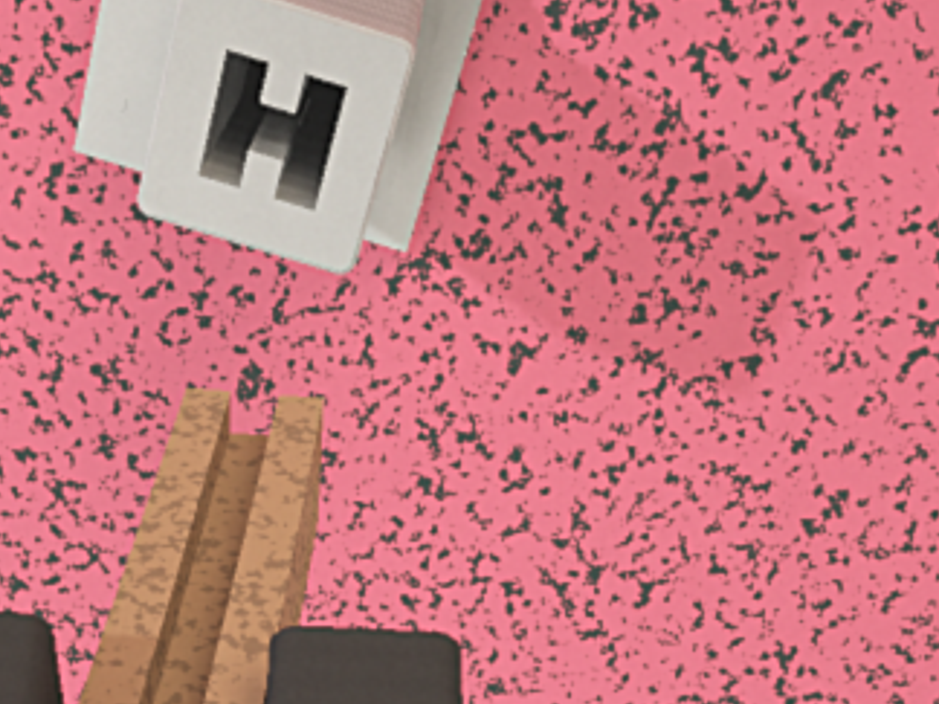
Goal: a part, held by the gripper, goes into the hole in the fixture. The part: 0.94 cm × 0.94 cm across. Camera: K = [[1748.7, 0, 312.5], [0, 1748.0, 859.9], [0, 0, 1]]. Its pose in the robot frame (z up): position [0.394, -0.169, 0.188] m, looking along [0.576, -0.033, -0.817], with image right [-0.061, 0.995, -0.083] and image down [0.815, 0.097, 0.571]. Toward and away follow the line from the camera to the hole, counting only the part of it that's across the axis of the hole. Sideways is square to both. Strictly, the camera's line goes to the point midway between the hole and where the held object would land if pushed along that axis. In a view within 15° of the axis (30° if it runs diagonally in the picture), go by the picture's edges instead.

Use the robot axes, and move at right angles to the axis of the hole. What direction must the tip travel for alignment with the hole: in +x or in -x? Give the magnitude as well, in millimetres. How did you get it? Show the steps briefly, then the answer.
Move right ≈ -6.7 mm, along [0.29, 0.96, 0.00]
Move away from the camera ≈ -12.9 mm, along [0.96, -0.29, 0.00]
x: -6.7 × 0.29 + -12.9 × 0.96 = -14.3 mm
Answer: 14.3 mm -x
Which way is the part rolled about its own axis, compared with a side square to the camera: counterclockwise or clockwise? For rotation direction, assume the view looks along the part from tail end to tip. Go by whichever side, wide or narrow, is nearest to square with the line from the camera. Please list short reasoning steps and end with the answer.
Across its tip, its midline runs from [196, 448] to [313, 457]
Square to the camera, that would run from [197, 436] to [312, 468]
So it's rolled about 12° counterclockwise
Answer: counterclockwise
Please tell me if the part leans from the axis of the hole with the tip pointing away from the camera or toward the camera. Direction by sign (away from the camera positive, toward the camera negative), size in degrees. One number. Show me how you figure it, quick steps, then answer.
If it were straight, the part would be seen about 23° from end-on
It's seen about 27° from end-on
Its tail end leans 27 - 23 = 4° away from the camera, so its tip points toward the camera
Answer: -4
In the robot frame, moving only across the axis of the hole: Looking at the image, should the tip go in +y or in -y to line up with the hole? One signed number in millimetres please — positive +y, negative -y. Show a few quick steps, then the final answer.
Move right ≈ -6.7 mm, along [0.29, 0.96, 0.00]
Move away from the camera ≈ -12.9 mm, along [0.96, -0.29, 0.00]
y: -6.7 × 0.96 + -12.9 × -0.29 = -2.7 mm
Answer: -2.7
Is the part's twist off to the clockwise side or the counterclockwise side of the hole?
counterclockwise
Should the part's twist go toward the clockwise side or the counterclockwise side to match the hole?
clockwise
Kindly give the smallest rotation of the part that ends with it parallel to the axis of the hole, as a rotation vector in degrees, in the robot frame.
[0, -5, 0]
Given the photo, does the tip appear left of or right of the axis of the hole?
right
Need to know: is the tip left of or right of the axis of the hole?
right
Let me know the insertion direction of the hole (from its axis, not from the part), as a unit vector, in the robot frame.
[0.00, 0.00, -1.00]
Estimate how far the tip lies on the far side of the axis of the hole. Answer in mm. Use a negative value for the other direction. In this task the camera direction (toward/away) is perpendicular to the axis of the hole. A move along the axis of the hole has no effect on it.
12.9
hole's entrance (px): [271, 132]
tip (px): [254, 452]
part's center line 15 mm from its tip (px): [227, 560]
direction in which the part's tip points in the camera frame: [0.09, -0.64, 0.77]
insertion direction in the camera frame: [0.08, -0.57, 0.82]
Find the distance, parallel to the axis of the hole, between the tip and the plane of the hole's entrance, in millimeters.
Can't tell exactly when looking along the axis: about 17 to 33 mm. A side view would settle it.
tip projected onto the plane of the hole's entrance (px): [295, 313]
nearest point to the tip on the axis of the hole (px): [223, 241]
